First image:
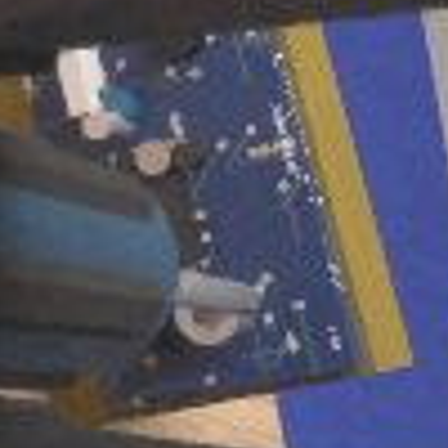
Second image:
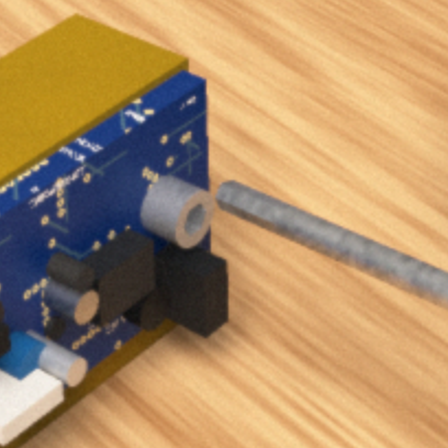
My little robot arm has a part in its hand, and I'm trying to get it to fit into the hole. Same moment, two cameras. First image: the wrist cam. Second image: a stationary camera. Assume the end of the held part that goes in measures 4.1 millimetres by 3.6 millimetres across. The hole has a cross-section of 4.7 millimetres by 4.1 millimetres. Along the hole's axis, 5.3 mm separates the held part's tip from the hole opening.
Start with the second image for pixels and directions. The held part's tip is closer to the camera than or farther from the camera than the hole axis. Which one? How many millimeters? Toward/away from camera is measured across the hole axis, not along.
closer, 4.6 mm

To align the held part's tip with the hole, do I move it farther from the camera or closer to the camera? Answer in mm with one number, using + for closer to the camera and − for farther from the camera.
-4.6

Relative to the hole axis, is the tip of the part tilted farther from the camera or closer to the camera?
farther

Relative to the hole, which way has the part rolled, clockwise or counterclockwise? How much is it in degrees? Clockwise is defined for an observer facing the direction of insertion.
Hard to tell from this view: probably between 22° clockwise and 9° counterclockwise. I'd look again from closer, or from another side.
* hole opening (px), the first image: (207,313)
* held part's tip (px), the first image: (246,300)
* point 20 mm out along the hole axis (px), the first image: (155,319)
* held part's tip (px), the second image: (224,193)
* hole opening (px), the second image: (195,219)
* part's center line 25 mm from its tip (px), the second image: (379,261)
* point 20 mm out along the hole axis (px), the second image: (319,277)
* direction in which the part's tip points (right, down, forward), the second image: [-0.68, -0.24, 0.69]
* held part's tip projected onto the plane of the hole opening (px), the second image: (192,179)
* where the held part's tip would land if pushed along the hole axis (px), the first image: (258,299)
